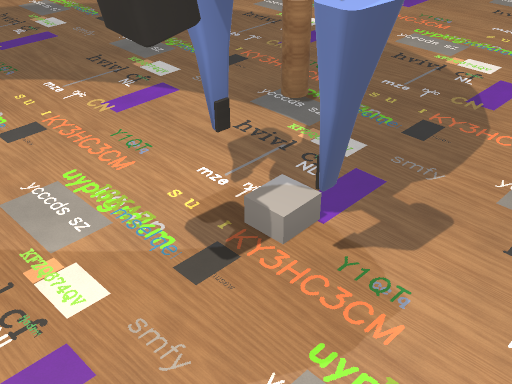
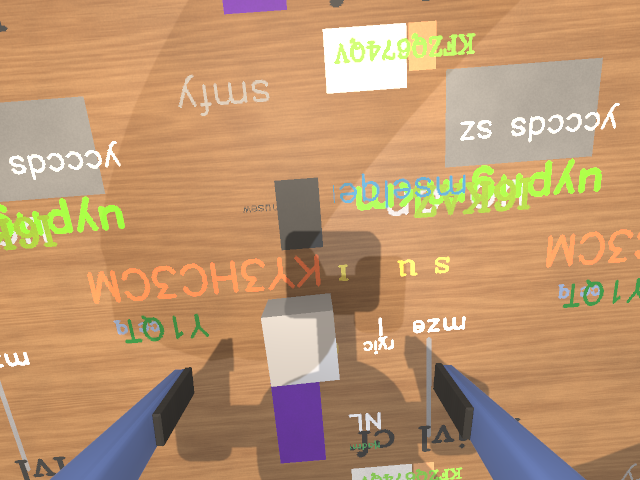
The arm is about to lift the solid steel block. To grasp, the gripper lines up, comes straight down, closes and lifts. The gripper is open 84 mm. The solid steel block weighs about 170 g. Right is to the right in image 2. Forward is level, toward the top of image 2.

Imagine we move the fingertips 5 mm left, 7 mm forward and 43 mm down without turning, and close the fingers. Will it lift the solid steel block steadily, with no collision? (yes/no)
yes

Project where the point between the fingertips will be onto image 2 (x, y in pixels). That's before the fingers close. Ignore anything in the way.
(304, 306)

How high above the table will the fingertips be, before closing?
4 mm
